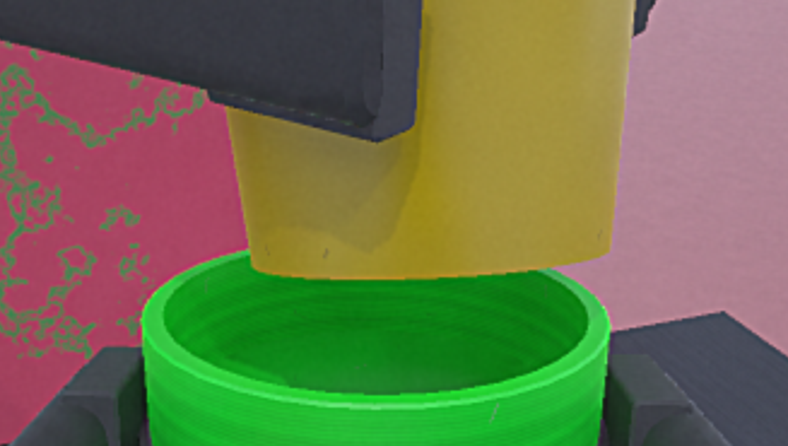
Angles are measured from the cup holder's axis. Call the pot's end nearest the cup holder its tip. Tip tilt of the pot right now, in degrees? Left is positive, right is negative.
-4°
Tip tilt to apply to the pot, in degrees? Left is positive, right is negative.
+4°
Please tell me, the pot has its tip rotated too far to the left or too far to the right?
Too far to the right.
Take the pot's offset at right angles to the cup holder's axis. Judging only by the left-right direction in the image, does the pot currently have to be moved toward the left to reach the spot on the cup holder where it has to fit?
Yes
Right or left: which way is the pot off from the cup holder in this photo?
It's off to the right.
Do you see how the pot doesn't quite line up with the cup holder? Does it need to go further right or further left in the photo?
It needs to go further left.
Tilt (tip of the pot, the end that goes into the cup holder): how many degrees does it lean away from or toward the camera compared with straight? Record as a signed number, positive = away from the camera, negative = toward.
-12°
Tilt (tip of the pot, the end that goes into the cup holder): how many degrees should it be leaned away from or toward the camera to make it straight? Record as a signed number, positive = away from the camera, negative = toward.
12°
